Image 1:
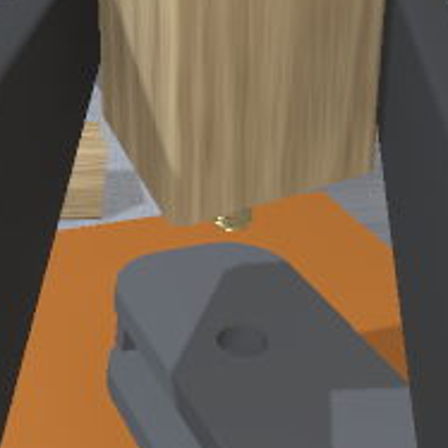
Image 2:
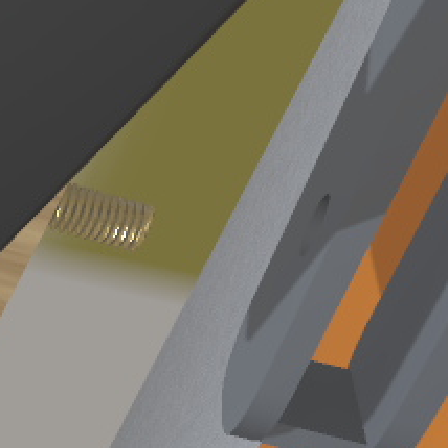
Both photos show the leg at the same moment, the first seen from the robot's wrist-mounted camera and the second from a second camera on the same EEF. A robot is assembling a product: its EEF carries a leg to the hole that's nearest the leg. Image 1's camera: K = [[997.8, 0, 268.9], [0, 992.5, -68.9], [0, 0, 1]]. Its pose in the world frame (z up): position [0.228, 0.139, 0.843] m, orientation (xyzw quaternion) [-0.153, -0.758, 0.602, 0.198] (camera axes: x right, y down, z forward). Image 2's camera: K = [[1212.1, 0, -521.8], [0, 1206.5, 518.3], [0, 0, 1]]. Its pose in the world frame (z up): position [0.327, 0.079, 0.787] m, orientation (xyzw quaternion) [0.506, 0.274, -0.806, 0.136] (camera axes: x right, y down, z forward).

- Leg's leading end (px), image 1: (232, 218)
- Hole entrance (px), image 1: (242, 340)
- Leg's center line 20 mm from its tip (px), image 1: (233, 95)
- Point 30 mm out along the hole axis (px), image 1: (267, 142)
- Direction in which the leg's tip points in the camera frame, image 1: [-0.03, 0.92, 0.38]
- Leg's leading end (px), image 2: (142, 229)
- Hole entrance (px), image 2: (314, 225)
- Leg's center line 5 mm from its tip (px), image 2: (100, 217)
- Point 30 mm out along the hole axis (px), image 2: (41, 171)
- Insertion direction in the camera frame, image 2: [0.89, 0.30, -0.34]
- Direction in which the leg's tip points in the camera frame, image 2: [0.94, 0.32, -0.13]
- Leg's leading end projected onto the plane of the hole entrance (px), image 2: (300, 261)
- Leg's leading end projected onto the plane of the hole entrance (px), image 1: (219, 327)

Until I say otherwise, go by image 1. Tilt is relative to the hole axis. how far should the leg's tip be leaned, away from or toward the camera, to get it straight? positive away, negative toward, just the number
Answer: -11.4°

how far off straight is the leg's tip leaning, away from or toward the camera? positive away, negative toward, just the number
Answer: +11.4°

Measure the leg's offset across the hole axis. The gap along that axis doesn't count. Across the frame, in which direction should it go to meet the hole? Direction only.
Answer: right

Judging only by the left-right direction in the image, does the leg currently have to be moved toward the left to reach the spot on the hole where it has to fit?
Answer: No

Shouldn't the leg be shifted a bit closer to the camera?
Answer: Yes

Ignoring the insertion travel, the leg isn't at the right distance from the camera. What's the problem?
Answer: It's too far from the camera.

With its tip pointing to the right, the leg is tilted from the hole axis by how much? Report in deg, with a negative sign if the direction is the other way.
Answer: 4.6

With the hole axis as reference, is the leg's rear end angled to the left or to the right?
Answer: Left
